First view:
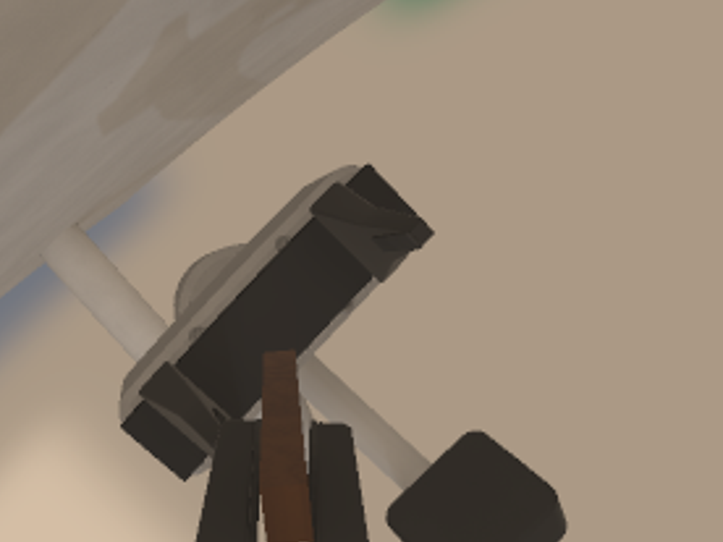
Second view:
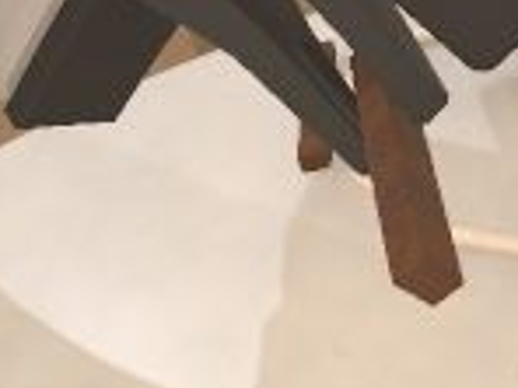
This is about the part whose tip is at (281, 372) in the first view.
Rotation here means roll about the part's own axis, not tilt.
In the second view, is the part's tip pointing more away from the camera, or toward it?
toward

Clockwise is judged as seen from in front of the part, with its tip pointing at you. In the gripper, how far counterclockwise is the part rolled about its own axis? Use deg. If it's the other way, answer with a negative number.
-7

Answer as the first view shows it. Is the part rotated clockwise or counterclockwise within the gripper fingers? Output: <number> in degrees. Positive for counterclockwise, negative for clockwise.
7
